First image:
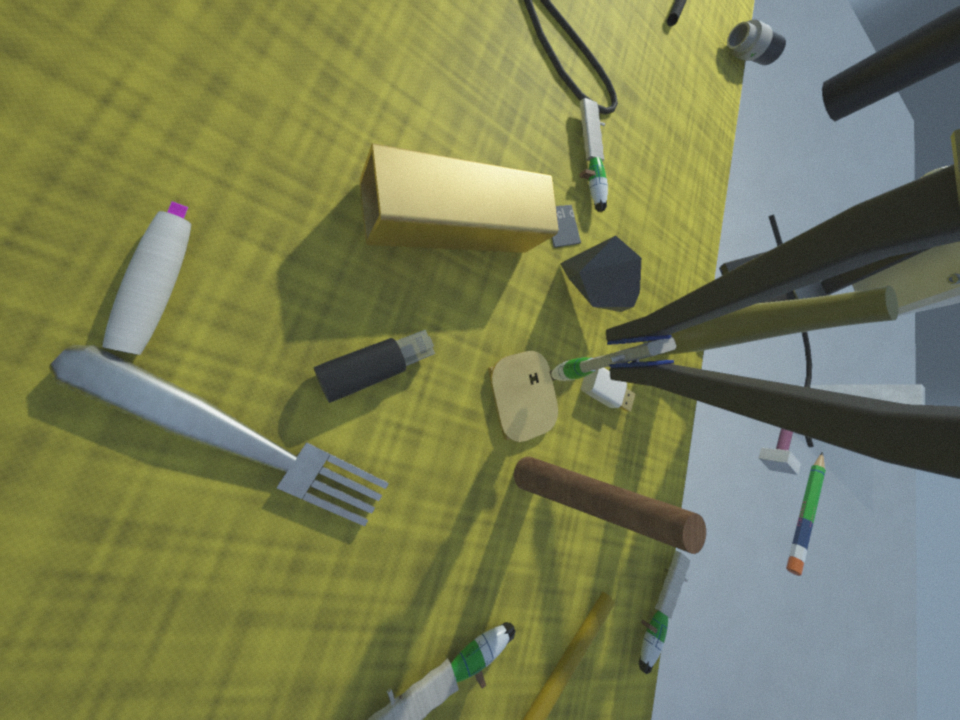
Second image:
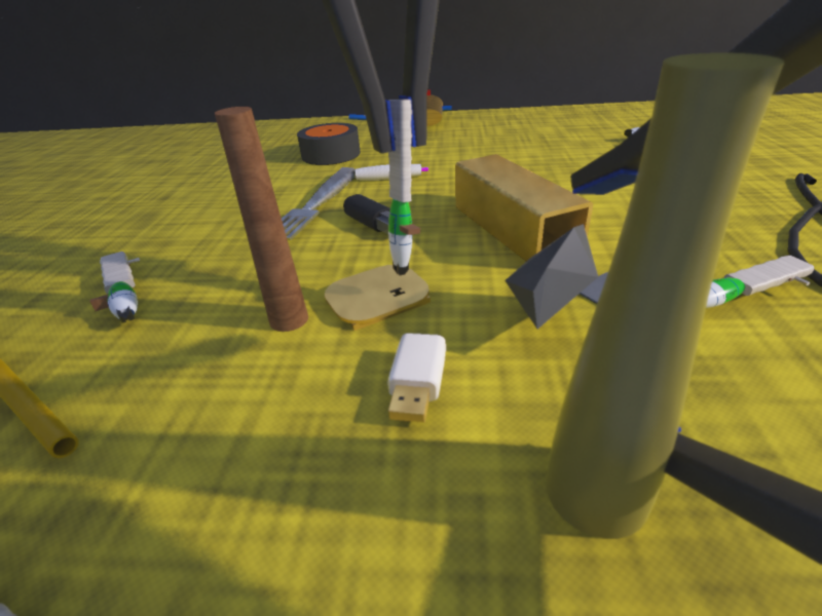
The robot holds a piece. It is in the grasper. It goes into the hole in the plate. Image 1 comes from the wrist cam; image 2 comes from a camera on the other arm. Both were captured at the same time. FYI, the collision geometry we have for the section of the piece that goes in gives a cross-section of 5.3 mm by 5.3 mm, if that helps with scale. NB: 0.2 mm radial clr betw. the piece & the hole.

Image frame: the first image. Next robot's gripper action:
Swing the piece's tail end 6° toward the bottom of the picture and 9° to the far side, pivoting on its tip. Shift the piece 1.4 mm toward the bottom of the picture and 3.6 mm to the near side. Then guide it straight in.
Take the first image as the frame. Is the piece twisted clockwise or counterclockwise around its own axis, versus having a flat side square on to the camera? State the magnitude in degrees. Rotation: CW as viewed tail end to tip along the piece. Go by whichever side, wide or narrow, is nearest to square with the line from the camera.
Can't tell exactly from this view: probably between 17° clockwise and 12° counterclockwise. A closer look or another angle would help.
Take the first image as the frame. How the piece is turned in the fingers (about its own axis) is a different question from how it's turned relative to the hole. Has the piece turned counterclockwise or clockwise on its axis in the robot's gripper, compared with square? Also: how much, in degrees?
Hard to tell from this view: probably between 12° clockwise and 18° counterclockwise. A closer look or another angle would help.
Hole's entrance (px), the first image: [533, 378]
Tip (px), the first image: [552, 375]
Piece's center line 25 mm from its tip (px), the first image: [581, 367]
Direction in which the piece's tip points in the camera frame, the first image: [-0.31, 0.19, 0.93]
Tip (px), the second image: [400, 274]
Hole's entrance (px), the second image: [397, 292]
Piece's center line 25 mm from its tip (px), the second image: [400, 218]
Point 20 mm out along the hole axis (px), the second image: [393, 253]
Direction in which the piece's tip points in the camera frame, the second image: [0.00, 0.90, 0.43]
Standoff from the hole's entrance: 11.2 mm
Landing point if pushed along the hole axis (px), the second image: [402, 295]
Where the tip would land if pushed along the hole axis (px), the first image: [539, 375]
